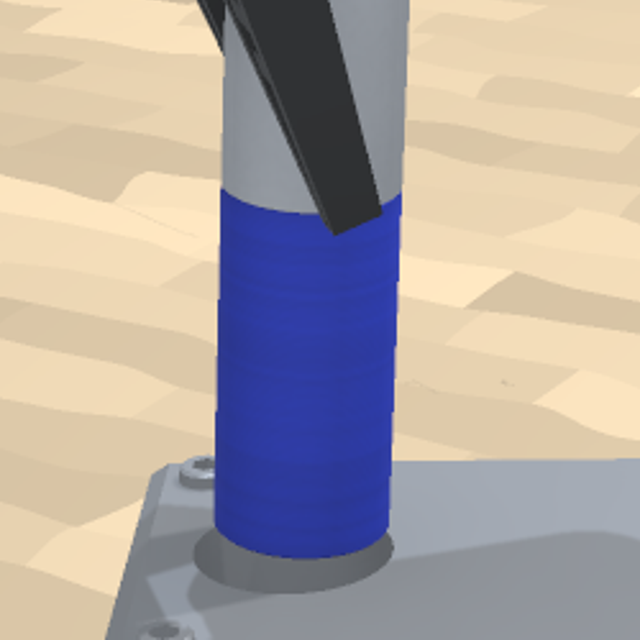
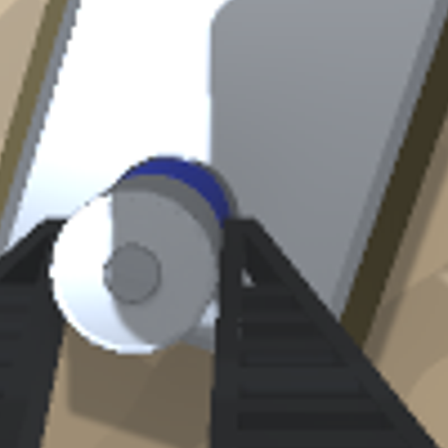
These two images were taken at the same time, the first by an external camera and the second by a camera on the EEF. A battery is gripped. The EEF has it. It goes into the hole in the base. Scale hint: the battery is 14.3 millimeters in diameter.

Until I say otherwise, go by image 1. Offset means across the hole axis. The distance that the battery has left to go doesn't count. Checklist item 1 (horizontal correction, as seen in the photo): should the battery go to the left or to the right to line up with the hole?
Left
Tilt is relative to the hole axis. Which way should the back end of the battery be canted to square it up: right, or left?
It should be canted left.
